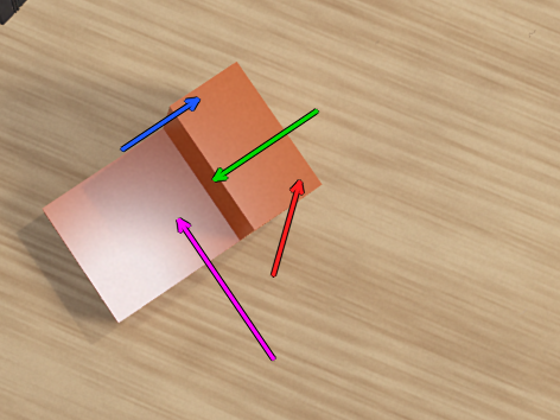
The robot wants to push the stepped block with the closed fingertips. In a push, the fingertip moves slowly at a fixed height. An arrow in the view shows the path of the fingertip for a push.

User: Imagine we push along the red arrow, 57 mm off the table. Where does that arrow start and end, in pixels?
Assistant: From (273, 274) to (299, 182)

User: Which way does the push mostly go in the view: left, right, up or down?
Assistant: up

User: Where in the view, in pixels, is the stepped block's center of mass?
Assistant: (203, 181)

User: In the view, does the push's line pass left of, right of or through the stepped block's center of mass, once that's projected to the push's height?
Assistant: Right of it

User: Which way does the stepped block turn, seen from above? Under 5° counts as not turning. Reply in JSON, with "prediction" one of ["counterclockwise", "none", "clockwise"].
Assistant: {"prediction": "counterclockwise"}
